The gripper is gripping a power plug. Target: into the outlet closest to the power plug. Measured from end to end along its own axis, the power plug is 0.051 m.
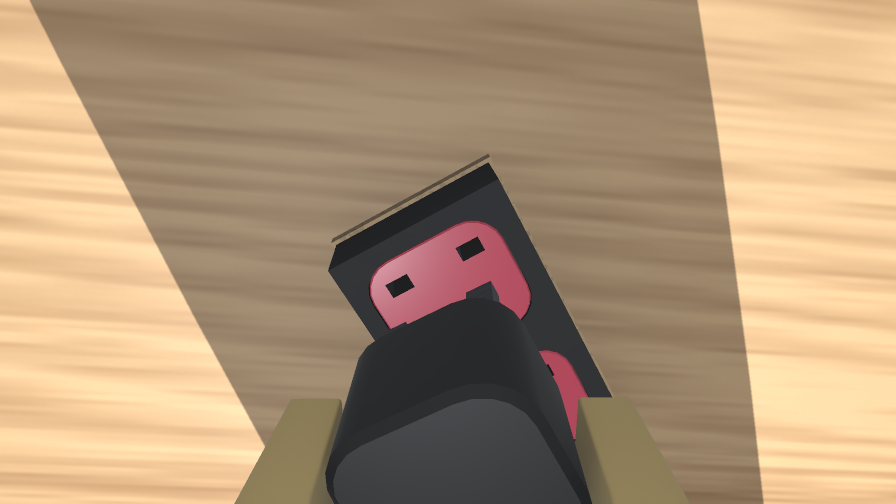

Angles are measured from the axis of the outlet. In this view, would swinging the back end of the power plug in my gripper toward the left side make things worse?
Yes
